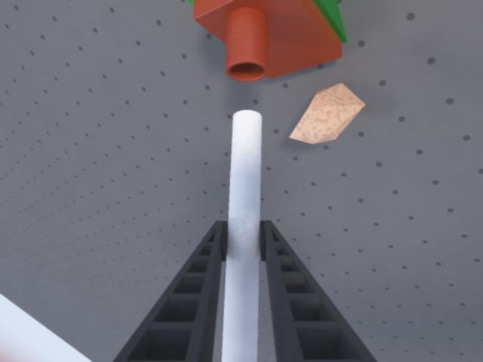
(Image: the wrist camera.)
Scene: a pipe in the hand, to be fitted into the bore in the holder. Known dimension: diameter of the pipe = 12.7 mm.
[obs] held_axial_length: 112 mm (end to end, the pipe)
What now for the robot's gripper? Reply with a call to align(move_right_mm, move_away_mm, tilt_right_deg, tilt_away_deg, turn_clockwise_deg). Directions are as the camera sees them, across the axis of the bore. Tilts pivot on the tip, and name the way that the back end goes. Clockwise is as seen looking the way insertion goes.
align(-0.3, 4.8, 2, 7, 0)
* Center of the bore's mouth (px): [246, 72]
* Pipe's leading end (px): [247, 117]
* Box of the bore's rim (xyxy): [229, 63, 263, 80]
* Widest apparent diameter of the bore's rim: 34 px
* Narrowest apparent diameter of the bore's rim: 17 px
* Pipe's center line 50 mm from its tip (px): [243, 229]
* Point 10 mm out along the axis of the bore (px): [246, 92]
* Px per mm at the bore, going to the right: 2.1
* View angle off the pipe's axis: 62 degrees
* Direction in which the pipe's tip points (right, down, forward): [0.04, -0.96, 0.29]
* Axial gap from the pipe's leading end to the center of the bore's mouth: 24.0 mm
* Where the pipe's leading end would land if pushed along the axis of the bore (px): [247, 67]
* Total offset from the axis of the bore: 4.8 mm
